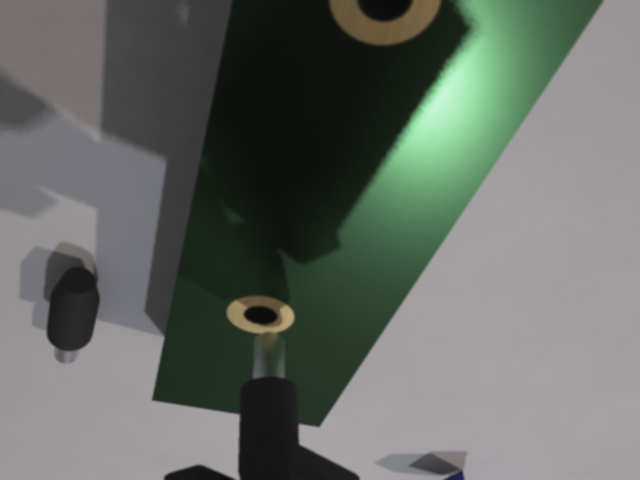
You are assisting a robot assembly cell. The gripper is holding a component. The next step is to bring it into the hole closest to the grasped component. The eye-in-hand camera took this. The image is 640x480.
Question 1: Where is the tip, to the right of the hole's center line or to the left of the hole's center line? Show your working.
Tip at (269, 337), hole at (260, 315)
Gap along the axis ≈ 2.5 mm
Pushed straight in, it lands at (270, 325)
Its miss has a component of 10.7 px to the right
Scale that way ≈ 5.52 px/mm
Offset = 10.7 / 5.52 = 1.9 mm
=> right

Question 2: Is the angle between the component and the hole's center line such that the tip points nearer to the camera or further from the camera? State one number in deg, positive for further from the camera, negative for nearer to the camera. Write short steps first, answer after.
Tip at (269, 337)
10 mm back along its center line: (269, 386)
If it were straight, that would be at (263, 387)
The difference has a component of 1.5 px nearer to the camera
At about 2.73 px/mm, that's 1.5 / 2.73 = 0.5 mm
Its rear end leans asin(0.5 / 10) = 3° that way, so its tip points further from the camera
=> +3

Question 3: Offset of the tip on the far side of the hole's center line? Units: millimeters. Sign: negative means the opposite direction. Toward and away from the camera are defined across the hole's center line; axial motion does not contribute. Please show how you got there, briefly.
Tip at (269, 337), hole at (260, 315)
Gap along the axis ≈ 2.5 mm
Pushed straight in, it lands at (270, 325)
Its miss has a component of 9.7 px further from the camera
Scale that way ≈ 2.99 px/mm
Offset = 9.7 / 2.99 = 3.2 mm
=> +3.2
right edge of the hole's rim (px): (277, 317)
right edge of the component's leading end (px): (279, 337)
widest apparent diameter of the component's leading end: 21 px
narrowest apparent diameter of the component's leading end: 12 px
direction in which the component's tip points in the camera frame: [-0.05, -0.74, 0.67]
